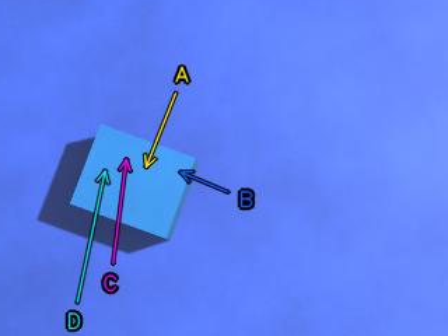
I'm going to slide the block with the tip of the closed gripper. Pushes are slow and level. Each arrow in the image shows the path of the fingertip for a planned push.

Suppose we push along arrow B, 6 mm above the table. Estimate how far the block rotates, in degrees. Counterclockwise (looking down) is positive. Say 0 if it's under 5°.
9

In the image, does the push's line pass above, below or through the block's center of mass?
Above it

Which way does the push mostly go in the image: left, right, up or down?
left

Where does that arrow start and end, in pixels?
From [228, 192] to [180, 172]
